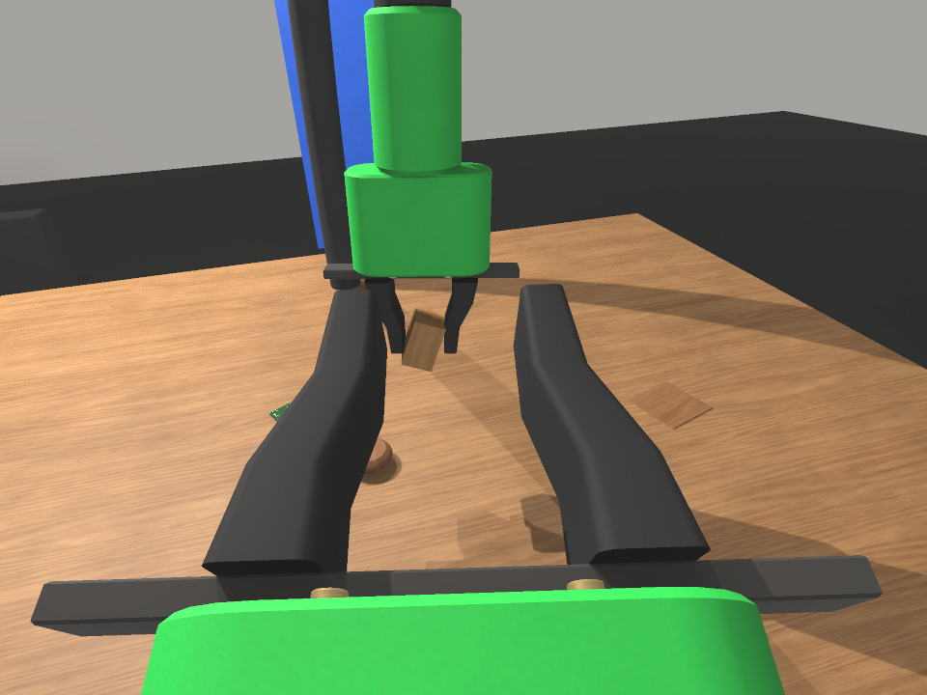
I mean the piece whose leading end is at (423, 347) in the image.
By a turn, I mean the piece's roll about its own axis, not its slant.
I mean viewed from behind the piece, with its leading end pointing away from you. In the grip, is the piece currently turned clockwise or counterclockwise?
counterclockwise
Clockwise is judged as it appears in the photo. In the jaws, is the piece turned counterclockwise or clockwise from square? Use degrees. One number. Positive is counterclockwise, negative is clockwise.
-18
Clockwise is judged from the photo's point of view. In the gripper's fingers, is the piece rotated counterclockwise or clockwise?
clockwise
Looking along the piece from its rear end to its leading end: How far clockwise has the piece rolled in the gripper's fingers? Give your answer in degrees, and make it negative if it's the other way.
-18
